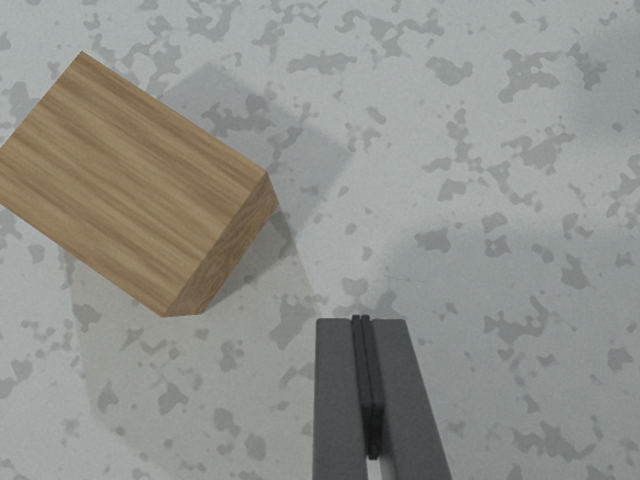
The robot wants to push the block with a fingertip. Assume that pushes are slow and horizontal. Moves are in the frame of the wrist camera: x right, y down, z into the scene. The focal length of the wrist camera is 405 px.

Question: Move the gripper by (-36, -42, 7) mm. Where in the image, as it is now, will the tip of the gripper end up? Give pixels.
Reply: (218, 171)

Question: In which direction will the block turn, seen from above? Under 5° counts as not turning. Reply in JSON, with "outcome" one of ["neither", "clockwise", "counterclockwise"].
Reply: {"outcome": "counterclockwise"}

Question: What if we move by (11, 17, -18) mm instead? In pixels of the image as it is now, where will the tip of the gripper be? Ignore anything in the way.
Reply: (419, 444)

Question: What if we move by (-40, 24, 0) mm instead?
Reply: (196, 439)
